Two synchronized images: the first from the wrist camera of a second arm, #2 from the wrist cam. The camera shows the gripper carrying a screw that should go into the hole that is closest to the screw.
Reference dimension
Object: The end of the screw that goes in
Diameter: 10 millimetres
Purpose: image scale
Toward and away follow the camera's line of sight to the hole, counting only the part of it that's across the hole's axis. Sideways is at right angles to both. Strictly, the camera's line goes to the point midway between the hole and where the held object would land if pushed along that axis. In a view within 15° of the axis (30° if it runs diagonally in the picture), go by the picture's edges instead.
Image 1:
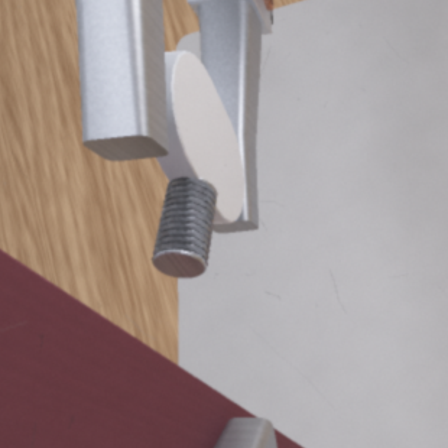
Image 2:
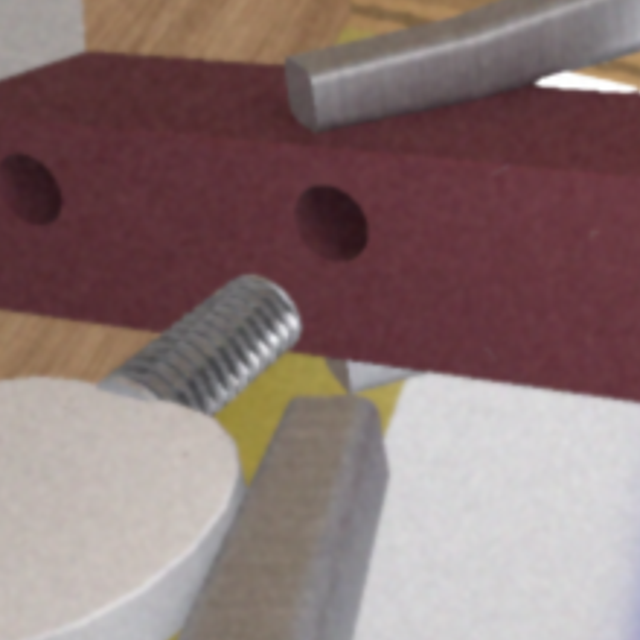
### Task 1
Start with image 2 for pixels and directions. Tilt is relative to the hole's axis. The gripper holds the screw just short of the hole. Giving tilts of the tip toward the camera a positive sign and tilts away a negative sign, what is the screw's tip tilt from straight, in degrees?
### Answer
+7°

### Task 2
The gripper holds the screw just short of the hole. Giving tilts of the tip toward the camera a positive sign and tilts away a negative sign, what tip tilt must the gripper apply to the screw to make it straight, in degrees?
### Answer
-7°

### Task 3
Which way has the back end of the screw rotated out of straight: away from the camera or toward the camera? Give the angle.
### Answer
Away from the camera, 7°

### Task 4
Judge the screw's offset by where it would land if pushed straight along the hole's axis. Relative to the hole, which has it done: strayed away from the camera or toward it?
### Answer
toward

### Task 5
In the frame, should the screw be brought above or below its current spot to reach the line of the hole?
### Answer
Above

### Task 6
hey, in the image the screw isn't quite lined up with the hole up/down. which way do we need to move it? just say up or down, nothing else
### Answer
up

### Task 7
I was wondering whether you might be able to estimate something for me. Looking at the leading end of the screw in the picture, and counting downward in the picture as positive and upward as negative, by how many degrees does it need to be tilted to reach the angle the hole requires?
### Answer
+2°

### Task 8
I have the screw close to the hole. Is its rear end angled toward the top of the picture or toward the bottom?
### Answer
Bottom

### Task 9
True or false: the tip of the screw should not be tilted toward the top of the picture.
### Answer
True
